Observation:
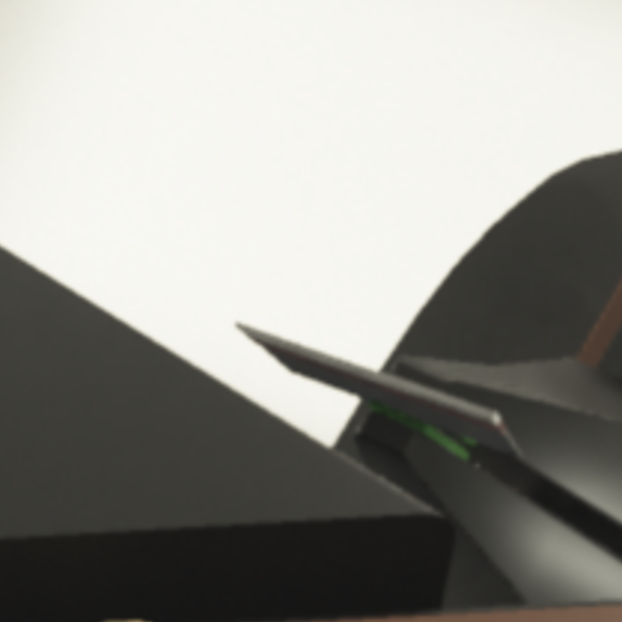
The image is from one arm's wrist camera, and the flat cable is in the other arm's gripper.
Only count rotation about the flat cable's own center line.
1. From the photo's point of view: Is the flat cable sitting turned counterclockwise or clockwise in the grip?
counterclockwise

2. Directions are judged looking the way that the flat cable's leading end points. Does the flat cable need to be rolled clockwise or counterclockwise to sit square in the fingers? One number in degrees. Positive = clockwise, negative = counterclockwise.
-5

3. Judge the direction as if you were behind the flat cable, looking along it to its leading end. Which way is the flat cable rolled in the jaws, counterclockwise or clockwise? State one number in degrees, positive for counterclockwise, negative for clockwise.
-5
